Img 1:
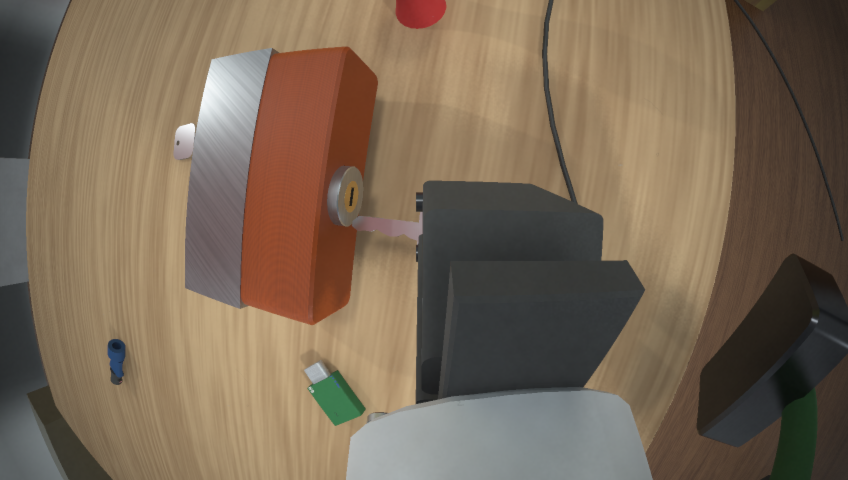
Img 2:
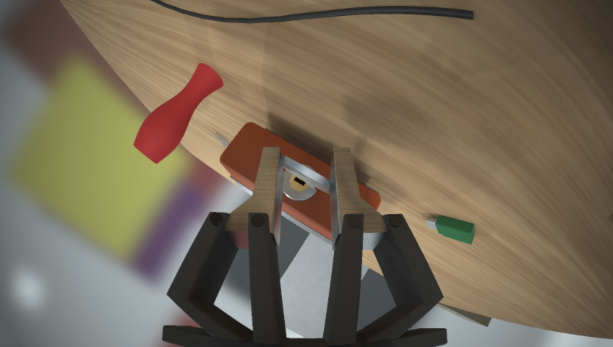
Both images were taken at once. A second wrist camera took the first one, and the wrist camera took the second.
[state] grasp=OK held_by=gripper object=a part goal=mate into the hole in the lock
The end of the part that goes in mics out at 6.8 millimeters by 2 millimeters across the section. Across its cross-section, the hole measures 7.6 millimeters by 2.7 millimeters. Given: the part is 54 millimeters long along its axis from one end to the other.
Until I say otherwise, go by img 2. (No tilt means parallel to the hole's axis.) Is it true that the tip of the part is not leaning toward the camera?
Yes

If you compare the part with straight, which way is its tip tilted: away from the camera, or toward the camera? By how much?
Away from the camera, 7 degrees

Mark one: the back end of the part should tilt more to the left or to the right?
right

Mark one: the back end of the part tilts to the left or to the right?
left

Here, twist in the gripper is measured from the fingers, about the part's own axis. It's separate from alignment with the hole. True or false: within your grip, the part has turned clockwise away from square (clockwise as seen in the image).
True

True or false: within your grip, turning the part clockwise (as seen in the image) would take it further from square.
True

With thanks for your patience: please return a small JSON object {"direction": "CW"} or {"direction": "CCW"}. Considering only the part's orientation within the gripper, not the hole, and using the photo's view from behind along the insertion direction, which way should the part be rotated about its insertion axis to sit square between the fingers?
{"direction": "CCW"}

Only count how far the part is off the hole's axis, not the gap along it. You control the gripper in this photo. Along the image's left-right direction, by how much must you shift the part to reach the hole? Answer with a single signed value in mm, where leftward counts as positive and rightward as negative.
+9.1 mm

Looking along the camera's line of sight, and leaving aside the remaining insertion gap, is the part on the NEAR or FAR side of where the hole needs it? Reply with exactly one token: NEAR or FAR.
NEAR

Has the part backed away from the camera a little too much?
No

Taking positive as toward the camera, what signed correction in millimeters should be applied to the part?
-5.2 mm
